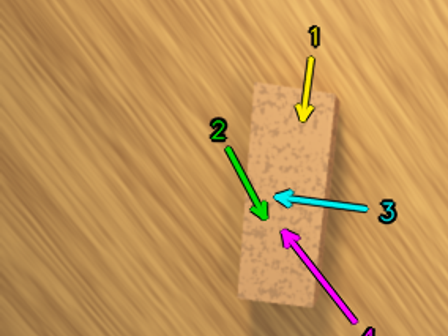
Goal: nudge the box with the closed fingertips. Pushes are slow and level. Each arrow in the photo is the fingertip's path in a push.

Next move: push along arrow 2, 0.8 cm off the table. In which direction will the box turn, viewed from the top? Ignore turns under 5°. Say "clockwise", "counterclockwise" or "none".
counterclockwise
